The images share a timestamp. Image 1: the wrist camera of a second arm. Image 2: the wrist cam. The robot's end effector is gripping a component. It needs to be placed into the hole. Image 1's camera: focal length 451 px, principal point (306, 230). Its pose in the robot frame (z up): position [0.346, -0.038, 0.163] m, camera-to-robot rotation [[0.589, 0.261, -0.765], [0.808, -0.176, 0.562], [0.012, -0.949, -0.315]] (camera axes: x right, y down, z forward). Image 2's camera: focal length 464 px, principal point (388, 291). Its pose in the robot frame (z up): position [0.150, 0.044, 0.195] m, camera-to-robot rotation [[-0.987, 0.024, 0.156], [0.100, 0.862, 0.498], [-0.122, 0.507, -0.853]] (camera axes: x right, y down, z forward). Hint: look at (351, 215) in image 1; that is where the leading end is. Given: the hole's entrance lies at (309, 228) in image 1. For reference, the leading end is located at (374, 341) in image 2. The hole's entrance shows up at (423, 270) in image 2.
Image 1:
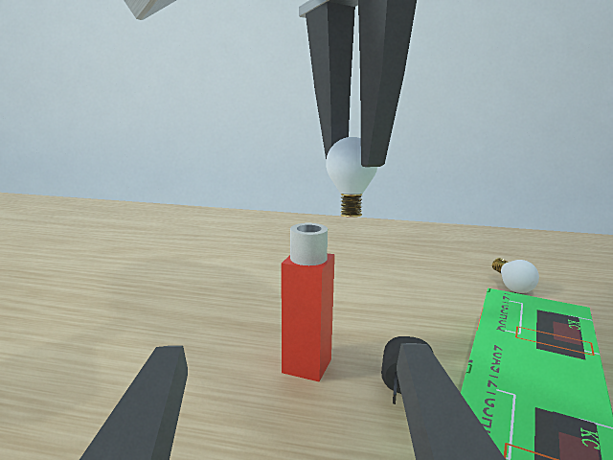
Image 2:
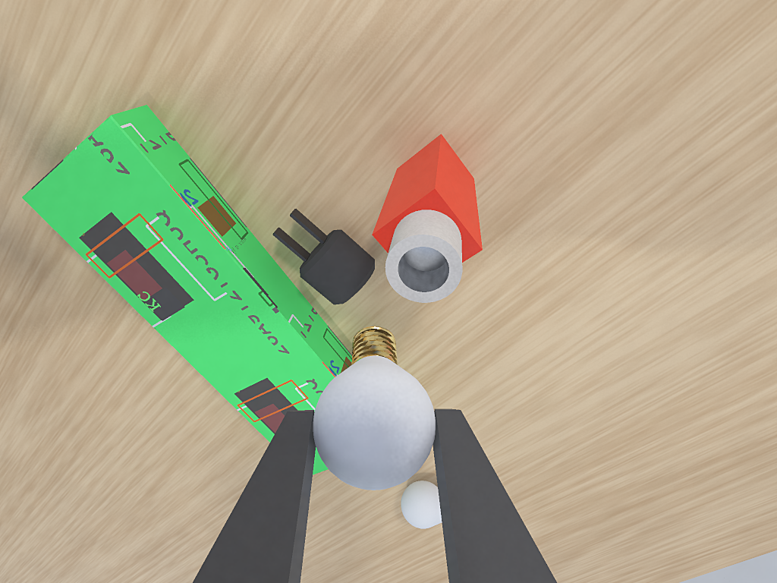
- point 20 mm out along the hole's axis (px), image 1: (309, 192)
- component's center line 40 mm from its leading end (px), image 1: (352, 139)
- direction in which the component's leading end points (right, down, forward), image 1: [0.00, 0.99, 0.16]
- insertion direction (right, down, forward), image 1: [-0.01, 0.95, 0.32]
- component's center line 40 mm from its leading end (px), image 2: (374, 473)
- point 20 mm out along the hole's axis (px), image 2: (418, 311)
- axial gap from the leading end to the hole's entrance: 7.8 mm
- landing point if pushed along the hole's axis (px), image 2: (378, 325)
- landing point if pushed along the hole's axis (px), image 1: (350, 229)
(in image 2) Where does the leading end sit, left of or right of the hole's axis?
left
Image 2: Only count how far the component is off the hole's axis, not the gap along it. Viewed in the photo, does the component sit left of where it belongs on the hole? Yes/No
Yes
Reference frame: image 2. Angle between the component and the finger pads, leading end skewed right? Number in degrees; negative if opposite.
0
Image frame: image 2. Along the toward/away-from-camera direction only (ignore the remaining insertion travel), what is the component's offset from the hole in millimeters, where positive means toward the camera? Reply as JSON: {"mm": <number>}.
{"mm": -20.4}
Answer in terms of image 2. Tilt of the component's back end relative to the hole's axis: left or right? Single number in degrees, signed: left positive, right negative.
-9
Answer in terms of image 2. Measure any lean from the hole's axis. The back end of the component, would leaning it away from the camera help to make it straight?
No
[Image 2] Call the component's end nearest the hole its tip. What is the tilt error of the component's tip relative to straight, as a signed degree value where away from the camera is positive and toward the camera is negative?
-3°
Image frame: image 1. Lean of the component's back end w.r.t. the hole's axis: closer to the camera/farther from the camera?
farther
